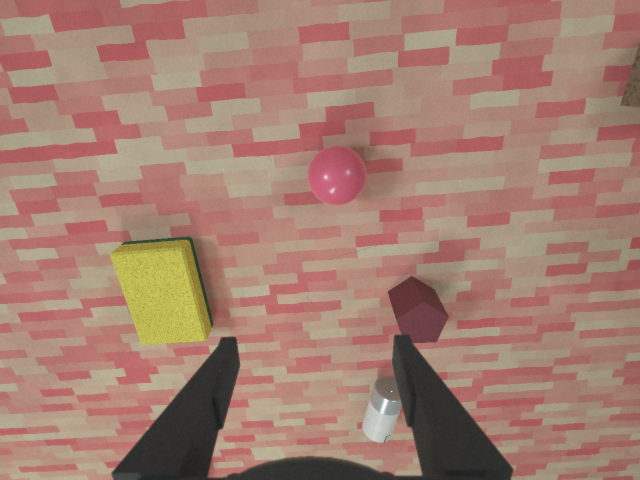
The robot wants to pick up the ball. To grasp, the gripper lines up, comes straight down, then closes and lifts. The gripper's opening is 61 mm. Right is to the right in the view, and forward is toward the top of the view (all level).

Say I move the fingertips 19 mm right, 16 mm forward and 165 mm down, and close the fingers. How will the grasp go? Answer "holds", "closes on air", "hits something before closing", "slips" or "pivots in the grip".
holds

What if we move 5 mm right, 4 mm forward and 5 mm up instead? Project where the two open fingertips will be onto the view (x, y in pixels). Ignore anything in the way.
[248, 350] and [408, 348]

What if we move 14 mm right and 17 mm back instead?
[275, 383] and [422, 382]

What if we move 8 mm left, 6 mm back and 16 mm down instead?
[229, 337] and [368, 335]

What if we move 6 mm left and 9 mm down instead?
[228, 336] and [374, 334]
